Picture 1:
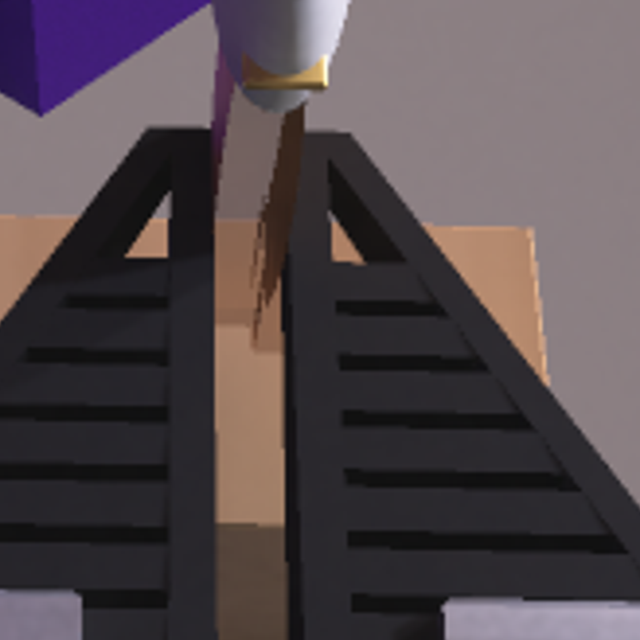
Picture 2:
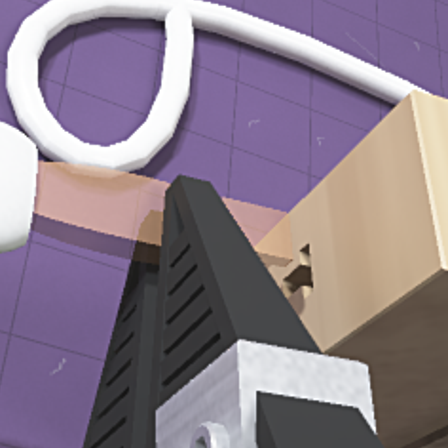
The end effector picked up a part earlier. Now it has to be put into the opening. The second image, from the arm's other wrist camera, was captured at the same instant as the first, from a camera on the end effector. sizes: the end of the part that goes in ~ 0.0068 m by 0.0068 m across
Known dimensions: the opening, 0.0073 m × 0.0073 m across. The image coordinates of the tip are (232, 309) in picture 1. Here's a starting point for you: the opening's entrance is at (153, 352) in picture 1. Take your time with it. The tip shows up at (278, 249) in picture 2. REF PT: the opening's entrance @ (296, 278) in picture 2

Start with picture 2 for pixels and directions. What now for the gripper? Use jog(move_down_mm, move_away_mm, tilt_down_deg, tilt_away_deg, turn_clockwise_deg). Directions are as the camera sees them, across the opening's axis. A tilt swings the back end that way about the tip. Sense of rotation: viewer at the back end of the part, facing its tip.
jog(3.2, 3.9, 0, 0, 0)
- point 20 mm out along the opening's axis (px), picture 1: (161, 198)
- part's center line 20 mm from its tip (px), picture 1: (253, 141)
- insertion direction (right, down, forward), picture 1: [-0.03, 0.49, 0.87]
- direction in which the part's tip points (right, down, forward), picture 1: [-0.03, 0.49, 0.87]
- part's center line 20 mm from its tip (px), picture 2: (131, 216)
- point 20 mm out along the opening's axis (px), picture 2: (158, 249)
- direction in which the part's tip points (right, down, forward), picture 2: [0.93, 0.19, 0.32]
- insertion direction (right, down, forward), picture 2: [0.93, 0.19, 0.32]
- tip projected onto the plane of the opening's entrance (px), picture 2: (316, 257)
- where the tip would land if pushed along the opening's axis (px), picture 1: (227, 348)
